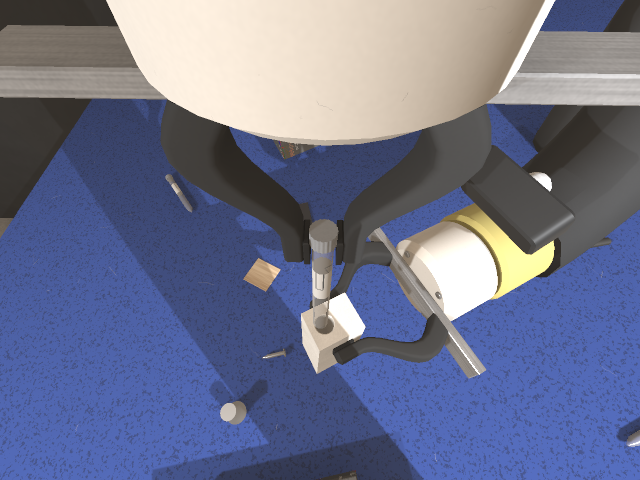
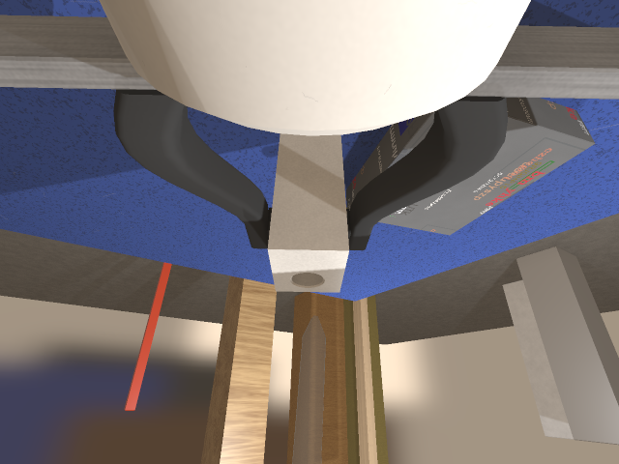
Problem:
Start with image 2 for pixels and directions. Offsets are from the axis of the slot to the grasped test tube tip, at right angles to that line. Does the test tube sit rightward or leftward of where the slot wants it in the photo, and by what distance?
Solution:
Rightward, 3.0 mm
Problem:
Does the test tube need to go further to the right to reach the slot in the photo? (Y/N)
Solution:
N
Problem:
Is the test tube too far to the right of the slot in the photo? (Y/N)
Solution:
Y
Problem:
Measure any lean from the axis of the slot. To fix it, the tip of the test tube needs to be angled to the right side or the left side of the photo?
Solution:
It needs to be angled to the left side.
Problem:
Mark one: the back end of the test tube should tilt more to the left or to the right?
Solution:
right
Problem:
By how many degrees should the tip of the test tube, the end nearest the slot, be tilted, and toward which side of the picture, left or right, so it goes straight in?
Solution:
3° to the left
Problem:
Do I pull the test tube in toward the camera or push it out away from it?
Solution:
Pull it in toward the camera, 5.1 mm.
